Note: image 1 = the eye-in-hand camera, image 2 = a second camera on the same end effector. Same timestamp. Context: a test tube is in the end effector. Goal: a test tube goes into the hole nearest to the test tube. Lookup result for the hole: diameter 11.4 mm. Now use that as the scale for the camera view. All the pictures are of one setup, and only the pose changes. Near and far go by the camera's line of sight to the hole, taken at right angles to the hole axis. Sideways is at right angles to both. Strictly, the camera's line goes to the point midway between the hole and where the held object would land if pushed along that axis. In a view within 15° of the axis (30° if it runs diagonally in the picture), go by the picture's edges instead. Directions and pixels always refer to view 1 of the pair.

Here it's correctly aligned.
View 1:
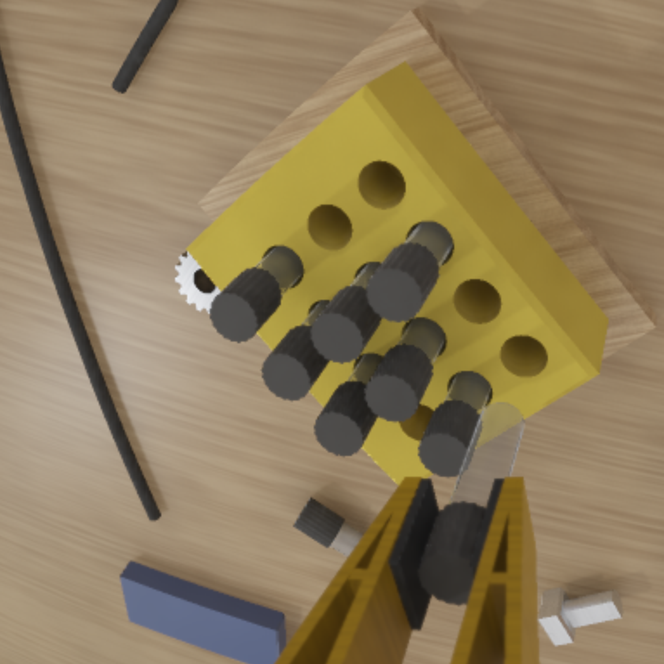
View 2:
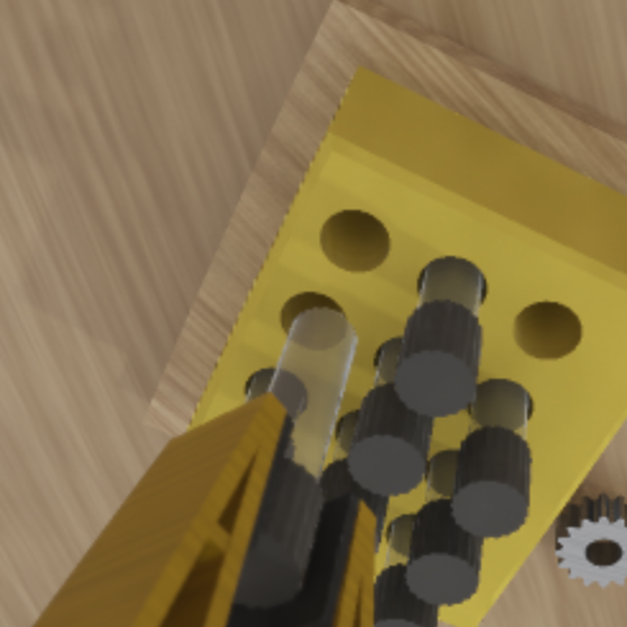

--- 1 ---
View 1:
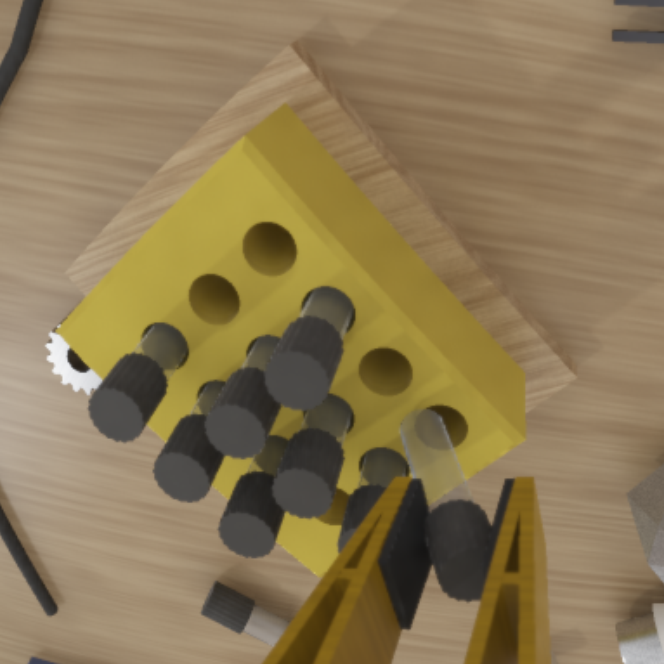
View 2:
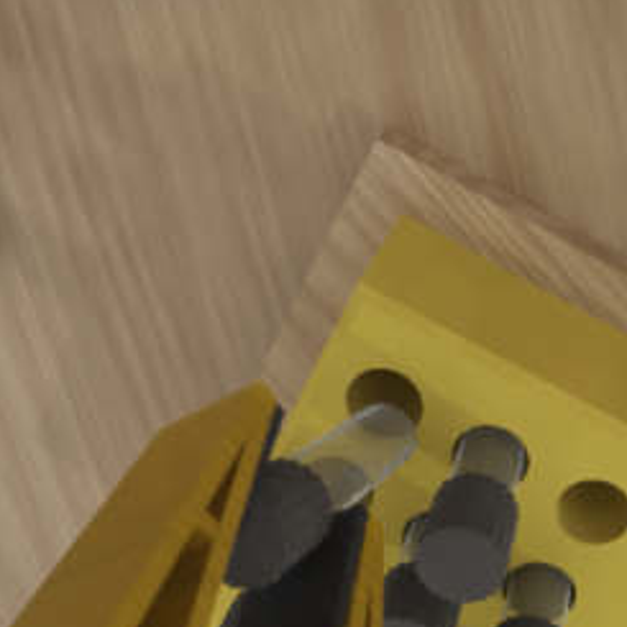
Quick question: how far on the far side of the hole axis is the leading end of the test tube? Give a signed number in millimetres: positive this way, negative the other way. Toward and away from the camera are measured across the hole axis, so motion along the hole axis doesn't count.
0
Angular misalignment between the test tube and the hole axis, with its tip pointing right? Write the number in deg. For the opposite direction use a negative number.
-15
